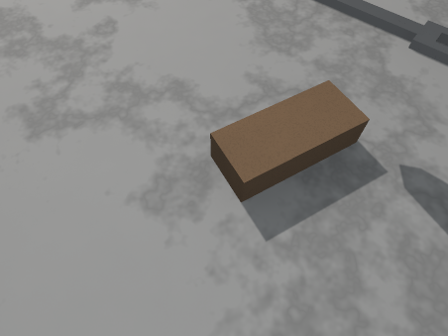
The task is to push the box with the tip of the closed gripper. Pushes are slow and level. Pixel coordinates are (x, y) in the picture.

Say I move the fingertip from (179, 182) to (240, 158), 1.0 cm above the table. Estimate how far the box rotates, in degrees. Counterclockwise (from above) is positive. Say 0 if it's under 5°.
0
